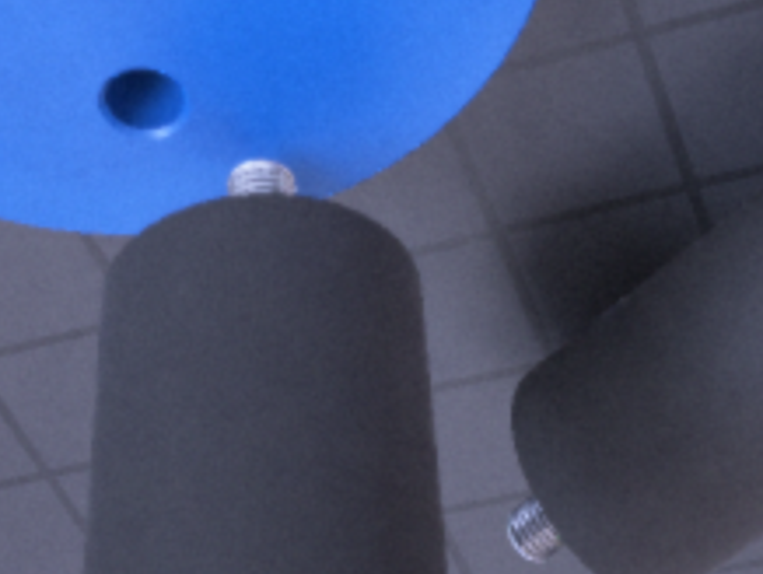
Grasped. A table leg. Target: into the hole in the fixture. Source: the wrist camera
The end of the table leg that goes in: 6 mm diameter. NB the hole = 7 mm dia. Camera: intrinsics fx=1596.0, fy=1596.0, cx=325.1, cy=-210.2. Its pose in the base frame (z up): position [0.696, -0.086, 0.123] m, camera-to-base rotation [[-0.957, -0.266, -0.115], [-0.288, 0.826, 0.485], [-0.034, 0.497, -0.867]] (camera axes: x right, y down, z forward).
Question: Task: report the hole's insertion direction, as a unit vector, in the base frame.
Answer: [0.00, 0.00, -1.00]

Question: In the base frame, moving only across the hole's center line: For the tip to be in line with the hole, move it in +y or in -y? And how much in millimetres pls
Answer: 2.6 mm -y

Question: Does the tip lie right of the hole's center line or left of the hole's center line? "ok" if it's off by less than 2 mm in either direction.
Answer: right

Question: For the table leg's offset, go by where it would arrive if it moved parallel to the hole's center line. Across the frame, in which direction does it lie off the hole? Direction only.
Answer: right

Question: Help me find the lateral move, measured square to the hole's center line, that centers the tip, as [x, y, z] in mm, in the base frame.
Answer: [11.6, -2.6, 0.0]

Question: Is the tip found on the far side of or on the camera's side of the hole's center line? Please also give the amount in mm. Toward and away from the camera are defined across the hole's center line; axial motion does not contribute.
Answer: 4.2 mm to the far side

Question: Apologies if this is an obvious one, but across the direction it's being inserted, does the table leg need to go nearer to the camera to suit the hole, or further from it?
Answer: nearer

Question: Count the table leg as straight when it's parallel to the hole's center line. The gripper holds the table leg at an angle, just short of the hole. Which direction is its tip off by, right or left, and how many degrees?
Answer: Left, 5.1 degrees

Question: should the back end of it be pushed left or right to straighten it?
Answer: left

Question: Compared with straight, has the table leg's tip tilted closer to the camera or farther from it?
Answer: Closer to the camera.

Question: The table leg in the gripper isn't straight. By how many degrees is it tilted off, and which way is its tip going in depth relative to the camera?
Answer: 4.1°, tip toward the camera

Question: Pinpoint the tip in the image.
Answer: (260, 181)

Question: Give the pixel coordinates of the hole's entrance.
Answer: (144, 103)

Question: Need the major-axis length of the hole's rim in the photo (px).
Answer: 80

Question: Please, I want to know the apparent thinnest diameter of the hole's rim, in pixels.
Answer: 61

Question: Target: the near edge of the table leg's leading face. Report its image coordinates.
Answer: (265, 158)

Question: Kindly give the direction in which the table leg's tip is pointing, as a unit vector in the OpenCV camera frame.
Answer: [-0.04, -0.57, 0.82]

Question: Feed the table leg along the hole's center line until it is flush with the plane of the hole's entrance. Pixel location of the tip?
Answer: (263, 156)
